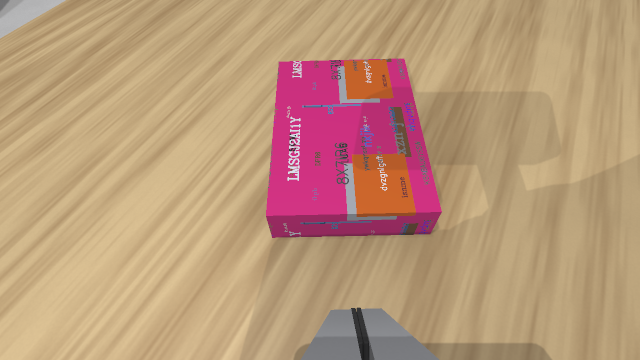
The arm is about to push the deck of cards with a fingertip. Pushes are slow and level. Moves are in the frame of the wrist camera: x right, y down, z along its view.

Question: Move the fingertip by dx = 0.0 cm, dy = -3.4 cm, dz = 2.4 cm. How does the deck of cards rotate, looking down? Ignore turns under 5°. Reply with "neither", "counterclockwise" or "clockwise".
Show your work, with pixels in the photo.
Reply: The push goes from [356, 317] to [349, 205].
In the photo, it goes mostly up.
The center of mass is at [345, 137]. Projected to the push's height, it's at [345, 142].
The push's line passes through the center of mass.
Pushing up, through the center of mass, slides it with almost no turn.
Answer: neither
